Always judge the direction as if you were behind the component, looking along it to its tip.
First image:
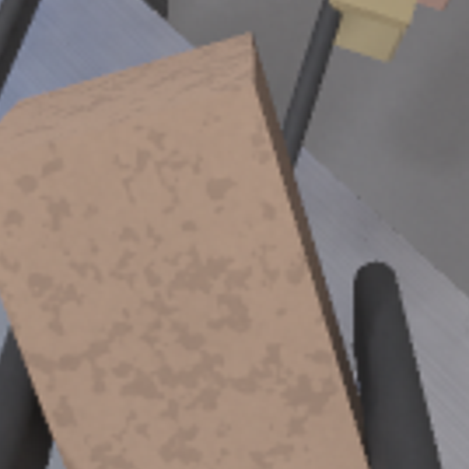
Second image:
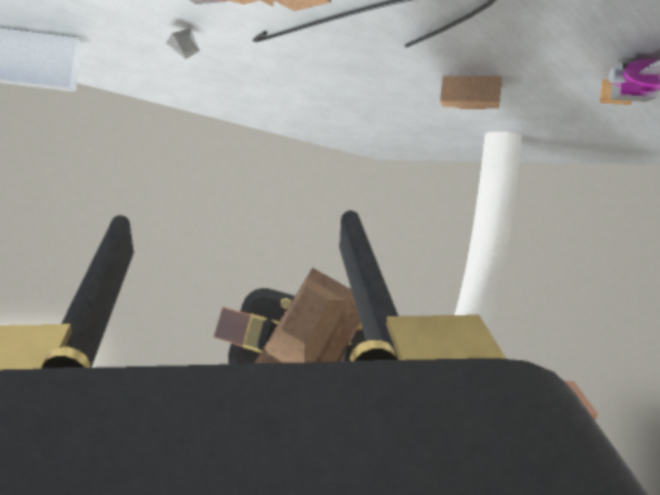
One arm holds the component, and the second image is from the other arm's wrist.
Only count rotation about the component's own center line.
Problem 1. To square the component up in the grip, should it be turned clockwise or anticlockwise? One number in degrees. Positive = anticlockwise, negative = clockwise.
-15
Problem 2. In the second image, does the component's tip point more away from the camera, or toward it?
Toward
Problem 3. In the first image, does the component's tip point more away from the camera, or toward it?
Away
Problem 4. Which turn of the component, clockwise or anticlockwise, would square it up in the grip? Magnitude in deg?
Clockwise, 15°
